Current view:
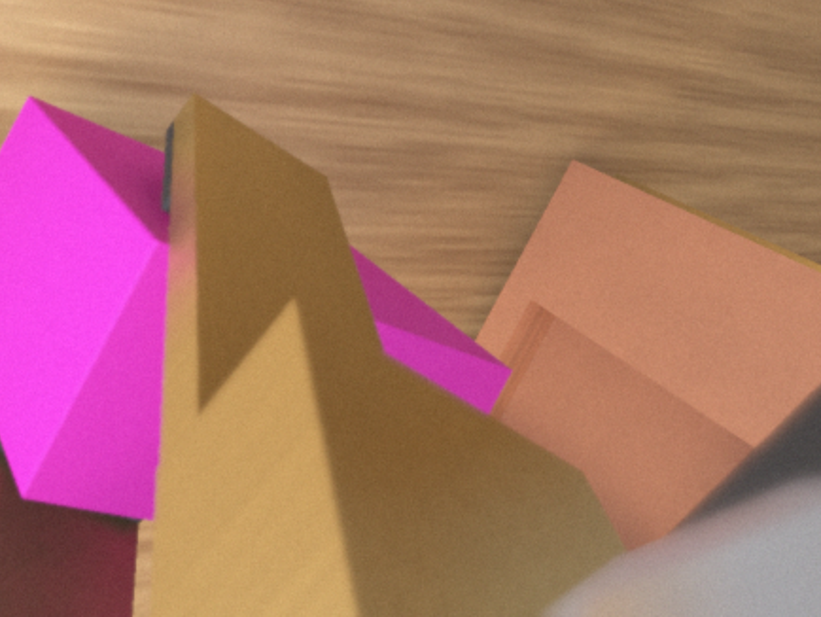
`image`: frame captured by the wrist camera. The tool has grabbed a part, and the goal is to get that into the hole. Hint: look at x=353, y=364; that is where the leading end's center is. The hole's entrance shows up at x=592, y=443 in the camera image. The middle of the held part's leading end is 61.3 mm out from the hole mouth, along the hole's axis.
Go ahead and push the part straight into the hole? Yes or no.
Yes. It's lined up and straight, so slide it straight in.
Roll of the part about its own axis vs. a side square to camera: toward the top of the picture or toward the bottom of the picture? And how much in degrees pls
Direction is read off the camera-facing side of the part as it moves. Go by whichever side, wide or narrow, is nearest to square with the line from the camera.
19° down
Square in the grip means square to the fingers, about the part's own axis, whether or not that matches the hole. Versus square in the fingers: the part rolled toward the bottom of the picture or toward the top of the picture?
up
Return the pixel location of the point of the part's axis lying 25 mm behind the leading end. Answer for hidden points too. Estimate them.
x=222, y=322
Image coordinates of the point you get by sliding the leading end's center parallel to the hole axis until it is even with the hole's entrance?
x=591, y=442
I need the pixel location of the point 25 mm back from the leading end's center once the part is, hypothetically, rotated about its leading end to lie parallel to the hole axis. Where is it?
x=222, y=321
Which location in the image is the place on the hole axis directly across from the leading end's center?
x=354, y=366
